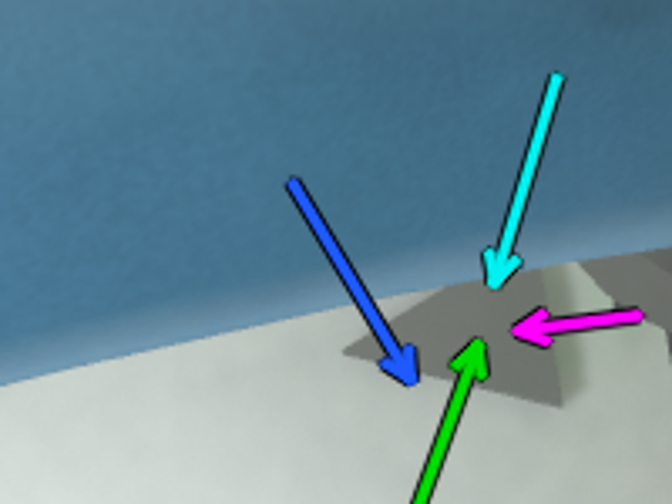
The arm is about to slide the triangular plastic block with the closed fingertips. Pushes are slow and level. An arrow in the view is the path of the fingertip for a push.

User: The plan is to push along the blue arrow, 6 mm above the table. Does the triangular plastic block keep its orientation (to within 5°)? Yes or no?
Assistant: No
